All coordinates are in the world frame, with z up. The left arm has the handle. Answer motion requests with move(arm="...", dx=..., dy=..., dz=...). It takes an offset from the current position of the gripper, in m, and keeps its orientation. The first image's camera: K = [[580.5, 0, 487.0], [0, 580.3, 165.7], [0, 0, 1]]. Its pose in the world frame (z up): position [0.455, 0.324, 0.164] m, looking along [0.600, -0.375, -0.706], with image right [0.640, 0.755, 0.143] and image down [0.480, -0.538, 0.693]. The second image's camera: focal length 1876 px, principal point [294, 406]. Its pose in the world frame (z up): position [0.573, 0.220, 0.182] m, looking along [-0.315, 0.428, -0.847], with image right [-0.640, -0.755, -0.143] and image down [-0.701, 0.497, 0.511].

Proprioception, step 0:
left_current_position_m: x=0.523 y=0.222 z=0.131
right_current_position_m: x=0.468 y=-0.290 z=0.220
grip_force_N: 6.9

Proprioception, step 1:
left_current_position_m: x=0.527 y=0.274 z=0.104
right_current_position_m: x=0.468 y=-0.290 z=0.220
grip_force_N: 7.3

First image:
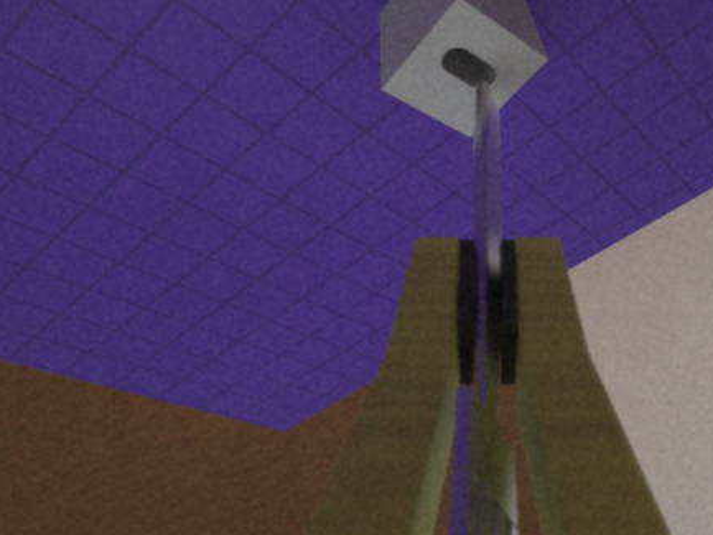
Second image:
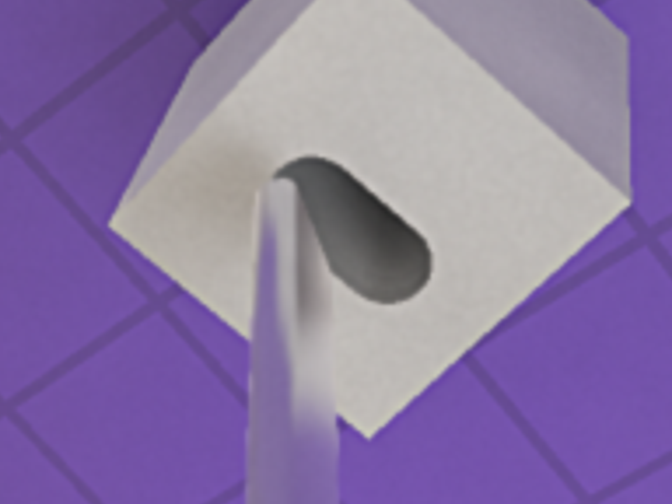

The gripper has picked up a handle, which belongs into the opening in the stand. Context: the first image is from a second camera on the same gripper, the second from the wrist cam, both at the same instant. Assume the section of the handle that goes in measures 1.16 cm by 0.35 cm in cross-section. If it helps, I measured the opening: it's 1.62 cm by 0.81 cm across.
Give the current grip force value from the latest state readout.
7.3 N
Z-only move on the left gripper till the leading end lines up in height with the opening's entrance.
move(arm="left", dx=0.000, dy=0.000, dz=-0.006)
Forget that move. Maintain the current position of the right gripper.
move(arm="right", dx=0.000, dy=0.000, dz=0.000)
